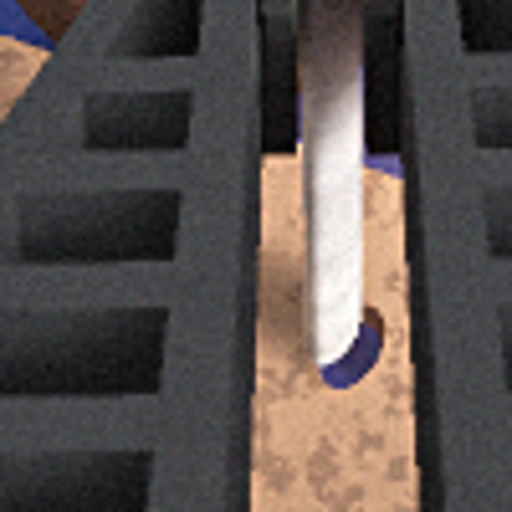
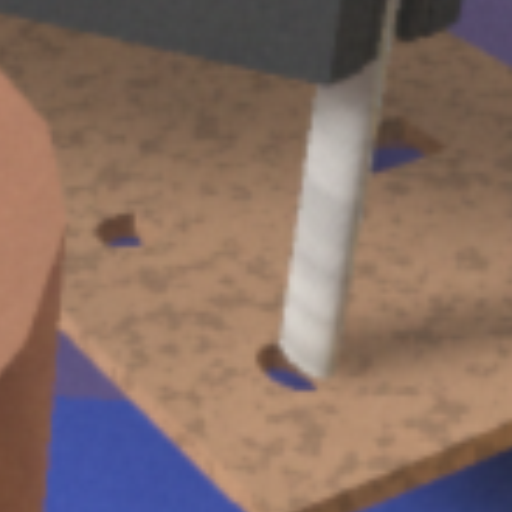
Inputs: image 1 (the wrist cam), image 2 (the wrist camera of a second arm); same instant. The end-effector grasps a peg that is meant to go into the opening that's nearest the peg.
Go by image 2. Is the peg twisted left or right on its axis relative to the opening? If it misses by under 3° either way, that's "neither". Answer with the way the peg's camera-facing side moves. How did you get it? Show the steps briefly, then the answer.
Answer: Across its lower end, its midline runs from [290, 360] to [325, 352]
Matched to the opening, that would run from [290, 360] to [325, 352]
So it's rolled about 0°
=> neither

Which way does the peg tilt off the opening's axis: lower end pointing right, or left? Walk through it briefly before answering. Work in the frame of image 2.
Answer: Lower end at [308, 356]
20 mm back along its center line: [340, 150]
If it were straight, that would be at [295, 146]
The difference has a component of 44.0 px right
At about 12.54 px/mm, that's 44.0 / 12.54 = 3.5 mm
Its back end leans asin(3.5 / 20) = 10° that way, so its lower end points left
=> Left
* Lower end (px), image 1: [333, 331]
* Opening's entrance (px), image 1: [352, 345]
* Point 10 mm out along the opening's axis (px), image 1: [364, 264]
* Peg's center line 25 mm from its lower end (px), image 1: [331, 73]
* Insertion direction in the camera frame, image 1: [-0.09, 0.77, 0.63]
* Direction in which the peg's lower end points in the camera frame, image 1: [0.00, 0.86, 0.51]
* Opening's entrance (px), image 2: [290, 367]
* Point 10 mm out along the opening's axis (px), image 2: [283, 266]
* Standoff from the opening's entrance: 0.6 mm
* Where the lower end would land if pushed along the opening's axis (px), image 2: [308, 361]
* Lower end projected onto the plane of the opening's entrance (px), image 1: [332, 336]

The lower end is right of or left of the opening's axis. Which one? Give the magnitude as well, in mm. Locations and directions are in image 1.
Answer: Left, 1.6 mm

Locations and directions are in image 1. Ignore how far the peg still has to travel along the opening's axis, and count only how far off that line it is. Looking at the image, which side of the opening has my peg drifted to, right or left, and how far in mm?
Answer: Left, 1.6 mm
